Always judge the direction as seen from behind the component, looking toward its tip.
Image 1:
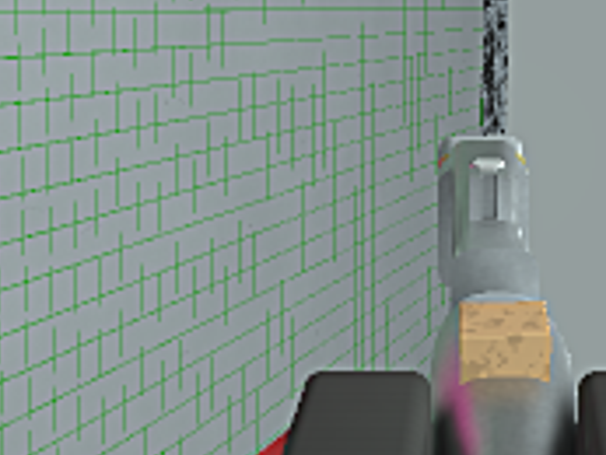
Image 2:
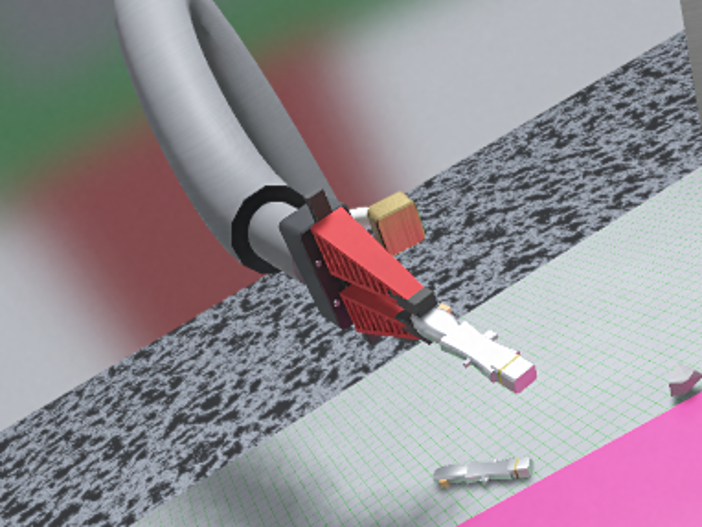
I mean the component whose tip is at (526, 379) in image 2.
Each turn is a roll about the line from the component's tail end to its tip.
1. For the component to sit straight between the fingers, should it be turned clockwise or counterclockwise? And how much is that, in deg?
0 degrees
